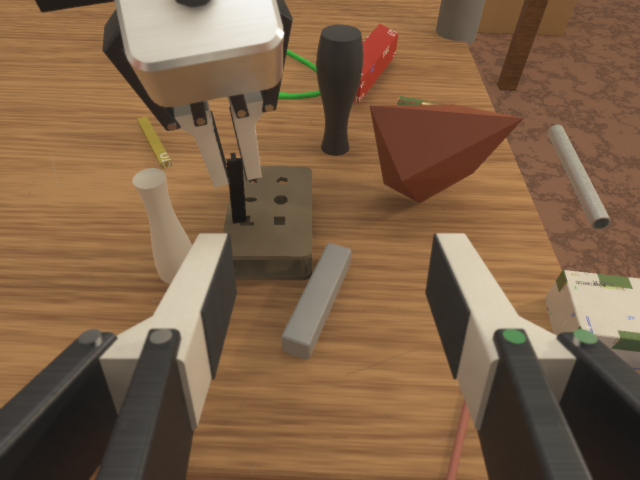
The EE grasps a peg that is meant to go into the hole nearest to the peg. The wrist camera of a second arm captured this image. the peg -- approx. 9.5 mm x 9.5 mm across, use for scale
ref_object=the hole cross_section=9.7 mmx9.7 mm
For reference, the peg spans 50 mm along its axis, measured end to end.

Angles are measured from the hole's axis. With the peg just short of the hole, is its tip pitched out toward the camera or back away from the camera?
Out toward the camera

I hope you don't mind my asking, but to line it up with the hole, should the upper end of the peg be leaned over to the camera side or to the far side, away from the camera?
Camera side

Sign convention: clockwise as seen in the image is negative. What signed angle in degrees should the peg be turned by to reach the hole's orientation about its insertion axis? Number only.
-14

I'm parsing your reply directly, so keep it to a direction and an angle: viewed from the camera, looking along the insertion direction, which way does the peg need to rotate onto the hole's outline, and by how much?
clockwise 14°

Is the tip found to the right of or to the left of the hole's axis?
Left

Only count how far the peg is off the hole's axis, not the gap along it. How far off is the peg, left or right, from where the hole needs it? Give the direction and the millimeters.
5.6 mm left
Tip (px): (238, 218)
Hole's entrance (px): (247, 220)
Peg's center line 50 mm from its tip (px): (233, 157)
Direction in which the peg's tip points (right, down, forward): [-0.06, 0.72, 0.69]

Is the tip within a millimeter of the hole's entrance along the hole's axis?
Yes
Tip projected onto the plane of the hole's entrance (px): (238, 218)
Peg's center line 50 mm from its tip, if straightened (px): (229, 160)
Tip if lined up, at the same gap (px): (247, 220)
